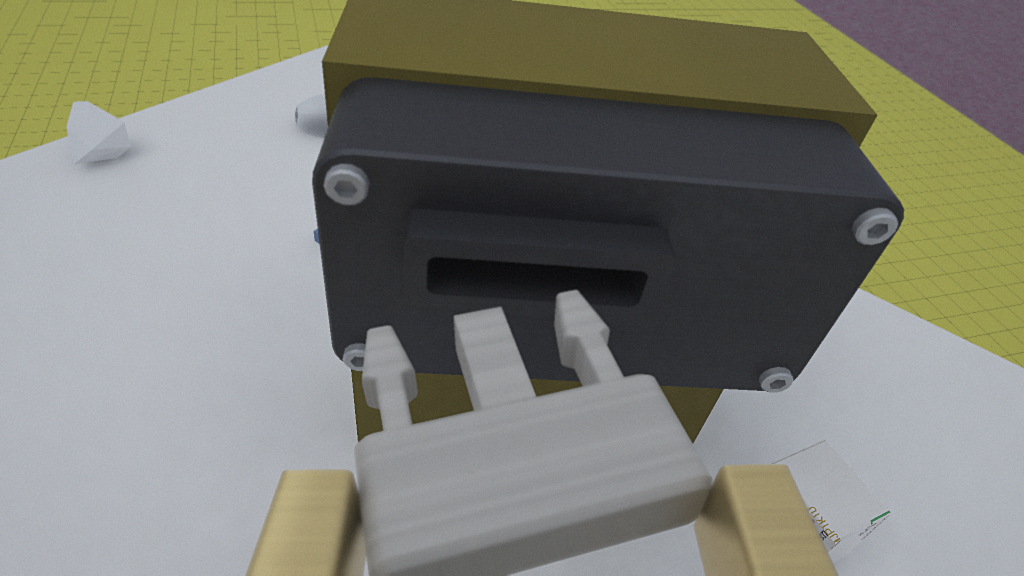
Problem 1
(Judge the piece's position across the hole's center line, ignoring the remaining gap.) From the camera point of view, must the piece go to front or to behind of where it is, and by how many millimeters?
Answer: To behind, 2.7 mm
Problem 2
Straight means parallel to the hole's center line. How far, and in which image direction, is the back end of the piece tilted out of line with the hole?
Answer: 15° to the right
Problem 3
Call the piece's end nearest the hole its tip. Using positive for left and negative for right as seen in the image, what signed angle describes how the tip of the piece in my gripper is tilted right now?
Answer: 15°
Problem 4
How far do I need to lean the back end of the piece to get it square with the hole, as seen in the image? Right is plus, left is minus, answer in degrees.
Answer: -15°
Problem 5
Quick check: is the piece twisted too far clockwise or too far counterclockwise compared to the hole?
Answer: counterclockwise
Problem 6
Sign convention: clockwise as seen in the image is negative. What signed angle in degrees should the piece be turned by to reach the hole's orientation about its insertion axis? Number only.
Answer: -6
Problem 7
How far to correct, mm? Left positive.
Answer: -9.2 mm
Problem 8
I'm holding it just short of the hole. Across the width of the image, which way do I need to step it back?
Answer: To the right.
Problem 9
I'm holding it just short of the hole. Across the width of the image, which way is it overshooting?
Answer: To the left.
